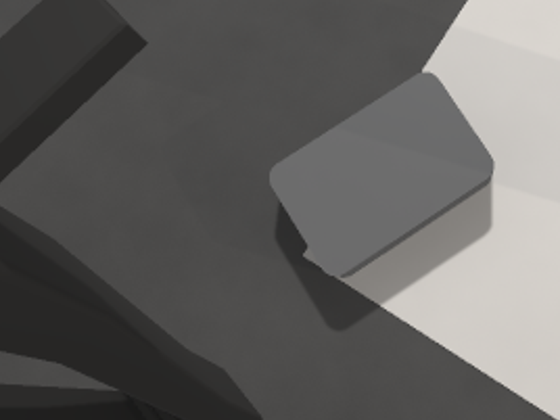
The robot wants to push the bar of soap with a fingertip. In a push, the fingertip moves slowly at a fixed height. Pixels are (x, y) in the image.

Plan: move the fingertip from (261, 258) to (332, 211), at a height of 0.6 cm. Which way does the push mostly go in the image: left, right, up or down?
right

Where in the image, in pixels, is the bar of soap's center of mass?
(384, 175)

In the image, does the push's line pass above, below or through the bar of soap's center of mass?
Through it

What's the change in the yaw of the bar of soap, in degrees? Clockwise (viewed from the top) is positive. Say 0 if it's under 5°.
0
